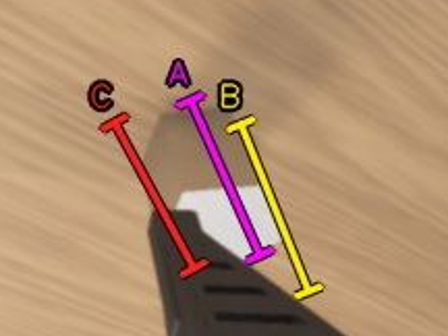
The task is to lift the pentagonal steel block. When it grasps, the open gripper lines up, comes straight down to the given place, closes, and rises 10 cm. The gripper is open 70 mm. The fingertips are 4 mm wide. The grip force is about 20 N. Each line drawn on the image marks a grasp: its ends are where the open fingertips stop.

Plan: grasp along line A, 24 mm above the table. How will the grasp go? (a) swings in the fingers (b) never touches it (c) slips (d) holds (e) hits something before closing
d
